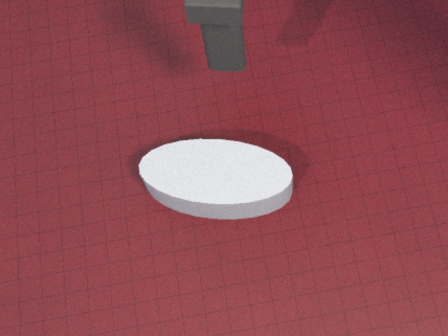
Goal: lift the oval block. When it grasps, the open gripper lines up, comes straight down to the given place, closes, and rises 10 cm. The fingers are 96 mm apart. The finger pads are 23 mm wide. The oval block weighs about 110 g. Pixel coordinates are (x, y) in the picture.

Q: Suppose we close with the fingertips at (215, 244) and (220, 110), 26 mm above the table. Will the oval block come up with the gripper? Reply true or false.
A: true
